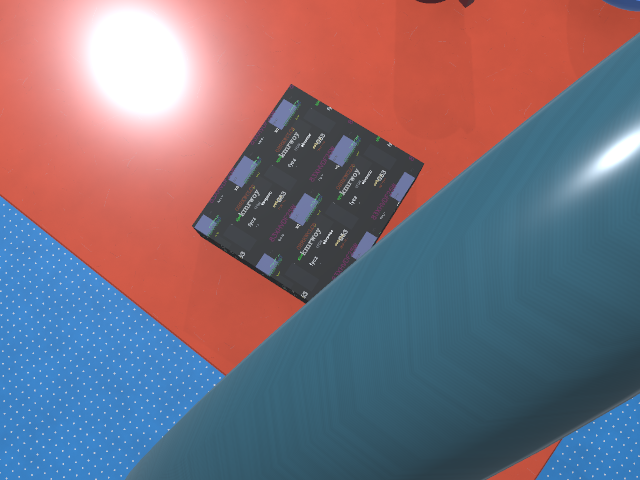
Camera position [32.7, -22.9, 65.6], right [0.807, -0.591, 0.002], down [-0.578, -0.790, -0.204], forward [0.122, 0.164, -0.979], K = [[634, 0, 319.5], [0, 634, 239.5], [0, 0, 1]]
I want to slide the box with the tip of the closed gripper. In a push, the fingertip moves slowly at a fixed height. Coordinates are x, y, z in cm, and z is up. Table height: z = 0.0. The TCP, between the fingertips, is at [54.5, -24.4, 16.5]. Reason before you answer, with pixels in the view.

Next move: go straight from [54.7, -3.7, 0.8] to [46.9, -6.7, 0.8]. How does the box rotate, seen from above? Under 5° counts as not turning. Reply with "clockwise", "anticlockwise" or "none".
Center of mass: [309, 201]
Path: [377, 105] to [336, 167]
Looking along the push, its line passes 0.1 cm left of the center of mass.
That leaves almost no lever to turn it.
Answer: none
